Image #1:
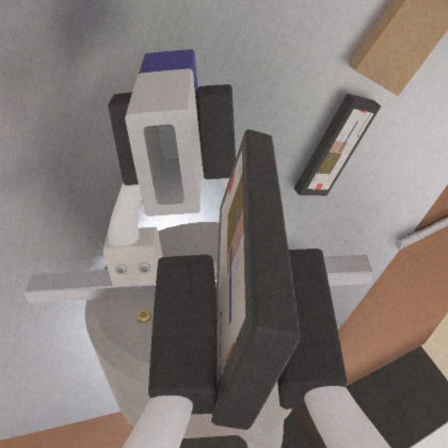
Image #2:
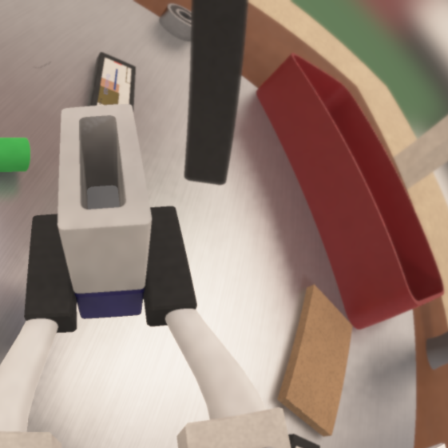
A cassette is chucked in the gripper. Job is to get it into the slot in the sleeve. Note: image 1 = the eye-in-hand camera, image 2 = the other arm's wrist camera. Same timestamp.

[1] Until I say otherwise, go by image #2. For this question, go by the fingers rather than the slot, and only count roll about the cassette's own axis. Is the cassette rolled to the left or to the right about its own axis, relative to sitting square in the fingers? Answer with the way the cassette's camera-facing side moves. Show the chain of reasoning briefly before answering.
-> Across its tip, its midline runs from [193, 141] to [225, 145]
Square in the fingers, that would run from [193, 144] to [224, 142]
So it's rolled about 19° to the left
Final answer: left
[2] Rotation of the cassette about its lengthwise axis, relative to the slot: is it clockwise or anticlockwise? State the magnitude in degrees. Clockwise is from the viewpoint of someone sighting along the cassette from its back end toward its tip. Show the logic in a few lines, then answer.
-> Across its tip, its midline runs from [193, 141] to [225, 145]
Matched to the slot, that would run from [193, 144] to [224, 142]
So it's rolled about 19° clockwise
Final answer: clockwise, 19°
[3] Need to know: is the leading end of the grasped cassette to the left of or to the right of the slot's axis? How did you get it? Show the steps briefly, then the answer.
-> Tip at [209, 143], slot at [100, 156]
Gap along the axis ≈ 2.9 mm
Pushed straight in, it lands at [206, 156]
Its miss has a component of 107.0 px to the right
Scale that way ≈ 5.8 px/mm
Offset = 107.0 / 5.8 = 18.4 mm
Final answer: right
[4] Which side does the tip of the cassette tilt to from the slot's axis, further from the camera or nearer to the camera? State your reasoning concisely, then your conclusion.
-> If it were straight, the cassette would be seen about 50° from end-on
It's seen about 57° from end-on
Its back end leans 57 - 50 = 7° further from the camera, so its tip points nearer to the camera
Final answer: nearer
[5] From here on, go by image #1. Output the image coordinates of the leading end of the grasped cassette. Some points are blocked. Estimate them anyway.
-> [245, 173]
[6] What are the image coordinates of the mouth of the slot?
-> [164, 166]
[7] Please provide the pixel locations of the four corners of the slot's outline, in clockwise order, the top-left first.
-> [142, 126], [174, 123], [185, 203], [157, 205]
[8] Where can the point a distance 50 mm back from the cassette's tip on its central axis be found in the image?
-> [249, 331]
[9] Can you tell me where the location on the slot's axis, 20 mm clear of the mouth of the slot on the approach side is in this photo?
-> [158, 223]
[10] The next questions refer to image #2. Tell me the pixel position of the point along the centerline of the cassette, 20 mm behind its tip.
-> [218, 29]
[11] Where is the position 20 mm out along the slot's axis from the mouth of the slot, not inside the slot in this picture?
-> [92, 53]
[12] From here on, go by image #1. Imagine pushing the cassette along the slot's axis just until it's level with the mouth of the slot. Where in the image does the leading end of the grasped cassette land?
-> [244, 166]
